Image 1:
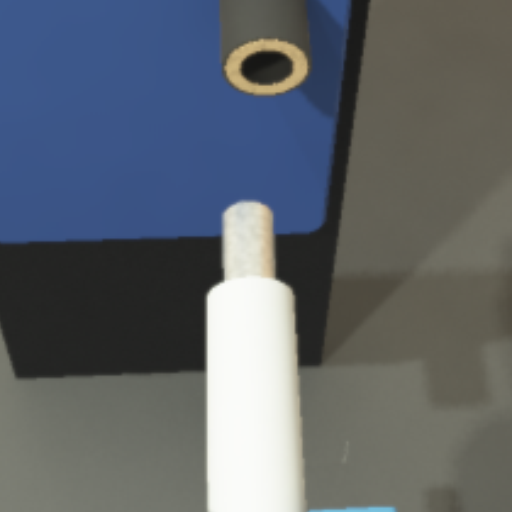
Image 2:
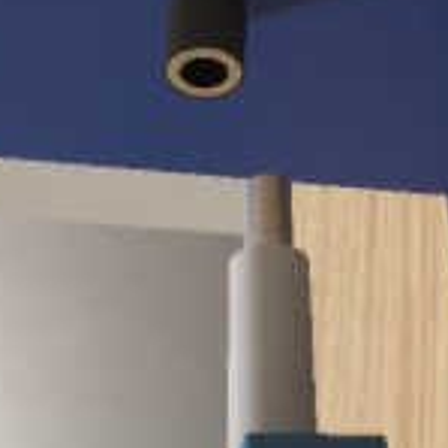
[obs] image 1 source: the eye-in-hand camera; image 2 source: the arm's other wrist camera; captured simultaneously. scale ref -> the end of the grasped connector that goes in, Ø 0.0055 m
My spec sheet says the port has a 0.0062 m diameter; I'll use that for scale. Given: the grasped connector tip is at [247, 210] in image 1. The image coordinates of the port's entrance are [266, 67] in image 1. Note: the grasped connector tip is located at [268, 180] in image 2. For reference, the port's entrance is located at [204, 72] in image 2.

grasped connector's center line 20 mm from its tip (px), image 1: [252, 379]
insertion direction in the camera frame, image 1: [-0.07, -0.75, 0.66]
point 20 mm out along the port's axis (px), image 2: [198, 210]
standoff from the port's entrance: 13.5 mm
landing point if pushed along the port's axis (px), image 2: [267, 92]
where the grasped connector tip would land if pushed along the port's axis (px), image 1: [243, 115]
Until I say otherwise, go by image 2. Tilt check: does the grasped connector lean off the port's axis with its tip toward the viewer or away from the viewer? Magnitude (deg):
0.7° toward
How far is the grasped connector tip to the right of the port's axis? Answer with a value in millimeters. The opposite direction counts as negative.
8.1
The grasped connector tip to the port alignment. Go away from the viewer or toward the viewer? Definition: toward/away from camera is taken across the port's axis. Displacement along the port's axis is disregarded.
toward
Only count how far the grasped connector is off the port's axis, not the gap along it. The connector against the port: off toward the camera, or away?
away
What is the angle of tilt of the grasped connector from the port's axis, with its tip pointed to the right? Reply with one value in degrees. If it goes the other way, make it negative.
-0.5
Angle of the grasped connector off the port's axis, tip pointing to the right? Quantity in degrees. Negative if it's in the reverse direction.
-0.5
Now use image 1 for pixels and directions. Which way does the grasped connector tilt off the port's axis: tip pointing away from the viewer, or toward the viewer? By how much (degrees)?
0.6° toward
